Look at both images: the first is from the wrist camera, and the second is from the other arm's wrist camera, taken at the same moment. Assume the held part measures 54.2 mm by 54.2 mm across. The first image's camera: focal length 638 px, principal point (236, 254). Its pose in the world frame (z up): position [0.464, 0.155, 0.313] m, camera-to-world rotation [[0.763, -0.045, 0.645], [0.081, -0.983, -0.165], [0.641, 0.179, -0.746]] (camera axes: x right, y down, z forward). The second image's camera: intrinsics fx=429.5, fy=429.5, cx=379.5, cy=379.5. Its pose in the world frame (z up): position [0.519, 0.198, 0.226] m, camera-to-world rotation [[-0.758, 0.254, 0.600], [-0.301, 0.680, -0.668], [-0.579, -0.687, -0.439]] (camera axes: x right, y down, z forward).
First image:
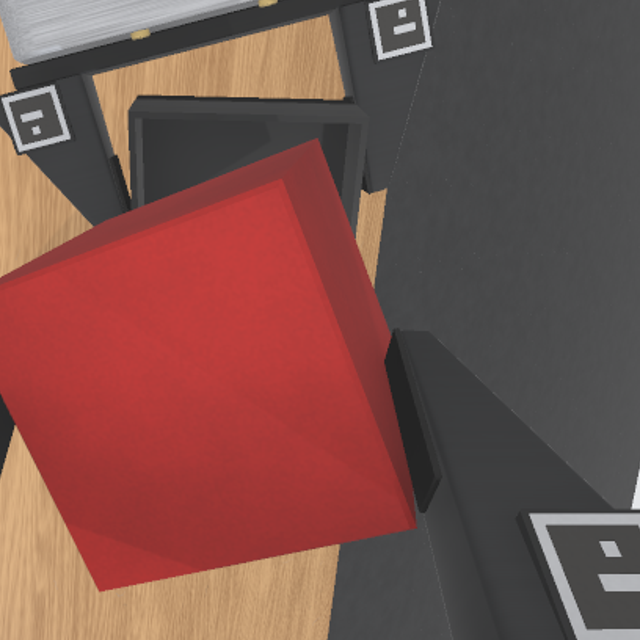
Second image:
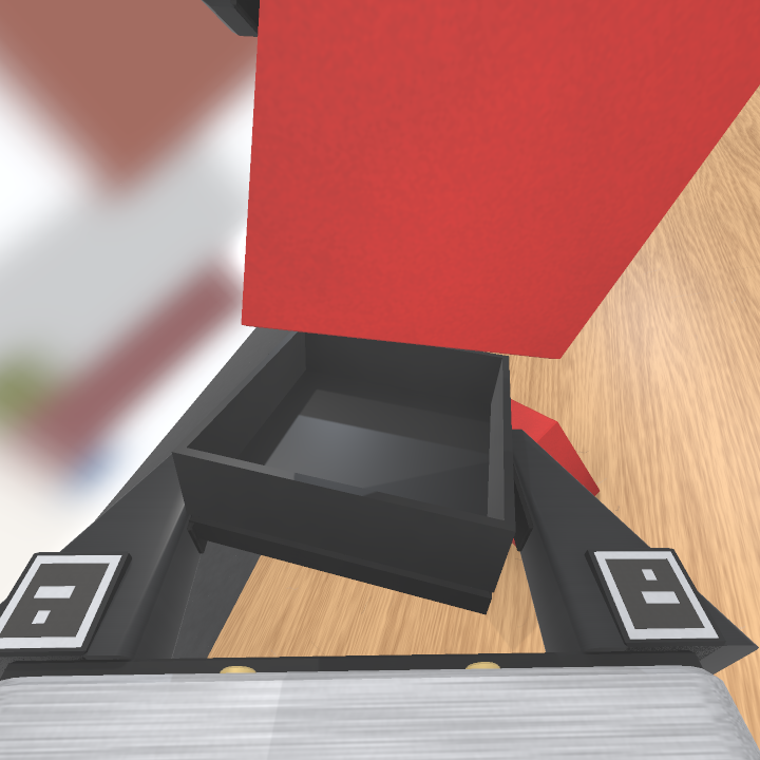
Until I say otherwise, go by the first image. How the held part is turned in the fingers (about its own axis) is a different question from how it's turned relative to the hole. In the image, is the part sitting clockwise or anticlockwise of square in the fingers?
anticlockwise
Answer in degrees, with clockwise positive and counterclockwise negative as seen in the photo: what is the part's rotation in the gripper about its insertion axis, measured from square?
-24°
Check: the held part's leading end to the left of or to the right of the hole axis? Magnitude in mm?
0 mm
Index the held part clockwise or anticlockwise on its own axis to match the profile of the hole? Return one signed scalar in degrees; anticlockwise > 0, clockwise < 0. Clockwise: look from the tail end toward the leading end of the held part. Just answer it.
-25
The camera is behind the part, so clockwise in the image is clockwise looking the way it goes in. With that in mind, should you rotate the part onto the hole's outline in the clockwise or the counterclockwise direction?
Rotate it in the clockwise direction.
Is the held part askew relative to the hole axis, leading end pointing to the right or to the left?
right
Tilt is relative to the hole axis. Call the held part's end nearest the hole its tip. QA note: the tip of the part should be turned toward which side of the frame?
Left
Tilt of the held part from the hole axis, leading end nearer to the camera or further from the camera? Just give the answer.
further
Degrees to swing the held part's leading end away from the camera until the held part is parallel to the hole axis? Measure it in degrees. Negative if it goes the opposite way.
-10
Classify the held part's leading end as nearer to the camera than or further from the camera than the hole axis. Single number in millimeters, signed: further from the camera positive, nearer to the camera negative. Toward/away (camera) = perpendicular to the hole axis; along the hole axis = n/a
3
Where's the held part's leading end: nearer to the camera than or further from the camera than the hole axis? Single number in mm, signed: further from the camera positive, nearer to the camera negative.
3
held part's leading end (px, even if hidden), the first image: (250, 287)
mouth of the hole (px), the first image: (245, 227)
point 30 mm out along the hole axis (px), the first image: (250, 273)
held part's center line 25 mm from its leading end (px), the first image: (228, 326)
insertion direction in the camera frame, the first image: [-0.03, -0.40, 0.91]
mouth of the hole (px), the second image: (375, 393)
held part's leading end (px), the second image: (388, 261)
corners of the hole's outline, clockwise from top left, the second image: (304, 324), (502, 357), (504, 520), (186, 447)
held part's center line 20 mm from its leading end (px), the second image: (420, 158)
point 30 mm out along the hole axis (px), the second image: (384, 268)
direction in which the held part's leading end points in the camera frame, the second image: [-0.26, 0.70, 0.66]
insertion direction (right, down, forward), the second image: [-0.07, 0.85, 0.53]
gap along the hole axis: 31 mm
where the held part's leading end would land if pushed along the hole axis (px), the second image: (378, 386)
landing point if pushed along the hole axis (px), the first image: (244, 238)
